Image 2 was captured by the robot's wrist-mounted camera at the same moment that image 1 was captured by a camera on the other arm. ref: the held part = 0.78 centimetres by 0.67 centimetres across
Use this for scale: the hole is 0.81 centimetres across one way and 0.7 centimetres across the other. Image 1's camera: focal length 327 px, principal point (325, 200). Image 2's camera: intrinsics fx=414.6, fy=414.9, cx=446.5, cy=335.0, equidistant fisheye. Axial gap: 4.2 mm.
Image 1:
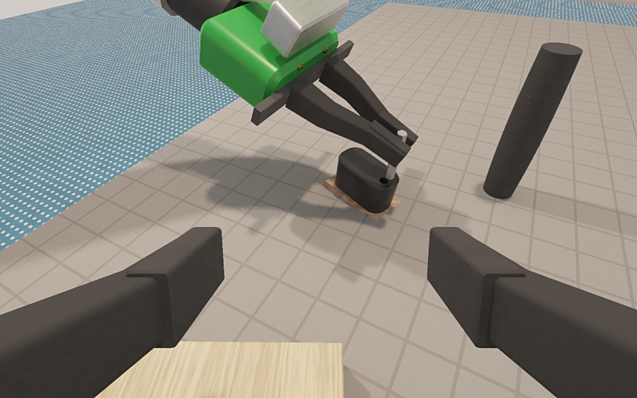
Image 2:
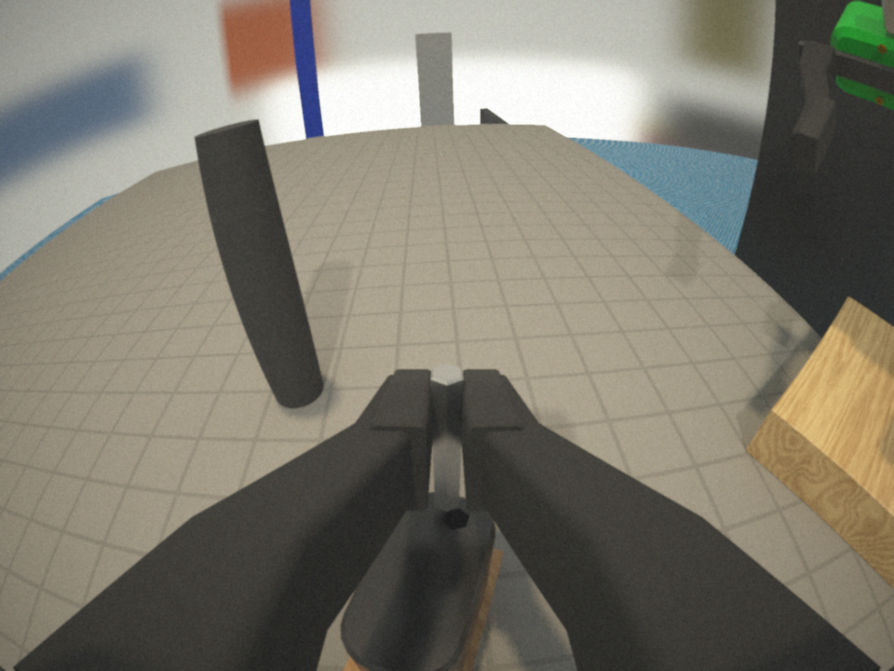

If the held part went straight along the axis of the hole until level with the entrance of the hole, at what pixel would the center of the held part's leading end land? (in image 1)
(388, 180)
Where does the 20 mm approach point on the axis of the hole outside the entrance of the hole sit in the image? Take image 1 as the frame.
(389, 162)
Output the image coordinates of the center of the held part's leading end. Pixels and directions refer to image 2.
(447, 501)
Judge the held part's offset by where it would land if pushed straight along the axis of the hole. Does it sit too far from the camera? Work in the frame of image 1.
Yes.
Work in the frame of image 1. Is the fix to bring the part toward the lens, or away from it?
Toward the lens, 1.9 mm.
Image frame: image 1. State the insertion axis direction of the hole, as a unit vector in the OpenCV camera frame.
[-0.08, 0.66, 0.75]
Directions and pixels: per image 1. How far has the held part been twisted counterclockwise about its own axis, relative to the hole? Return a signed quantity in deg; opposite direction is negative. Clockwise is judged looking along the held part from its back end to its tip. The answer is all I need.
+16
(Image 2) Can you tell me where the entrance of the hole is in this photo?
(455, 518)
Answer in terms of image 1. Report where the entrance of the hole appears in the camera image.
(383, 180)
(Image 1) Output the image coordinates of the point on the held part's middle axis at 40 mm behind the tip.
(400, 137)
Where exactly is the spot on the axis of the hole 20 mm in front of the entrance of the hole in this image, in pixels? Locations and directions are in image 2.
(457, 473)
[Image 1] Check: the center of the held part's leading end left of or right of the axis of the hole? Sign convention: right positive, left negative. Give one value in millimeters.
+3.5
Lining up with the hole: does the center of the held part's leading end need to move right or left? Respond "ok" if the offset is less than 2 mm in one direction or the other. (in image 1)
left
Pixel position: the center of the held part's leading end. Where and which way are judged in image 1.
(389, 176)
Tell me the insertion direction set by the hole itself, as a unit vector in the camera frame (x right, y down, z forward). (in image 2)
[0.00, 0.87, 0.49]
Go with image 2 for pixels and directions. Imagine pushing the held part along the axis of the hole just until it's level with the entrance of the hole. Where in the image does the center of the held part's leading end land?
(446, 510)
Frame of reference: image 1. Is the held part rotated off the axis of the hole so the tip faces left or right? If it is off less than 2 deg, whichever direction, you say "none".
none
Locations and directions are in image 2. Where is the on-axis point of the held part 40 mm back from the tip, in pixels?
(447, 390)
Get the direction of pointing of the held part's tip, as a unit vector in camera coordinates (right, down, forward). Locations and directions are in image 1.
[-0.07, 0.66, 0.75]
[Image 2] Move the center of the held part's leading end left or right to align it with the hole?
right
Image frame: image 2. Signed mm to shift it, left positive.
-2.6 mm
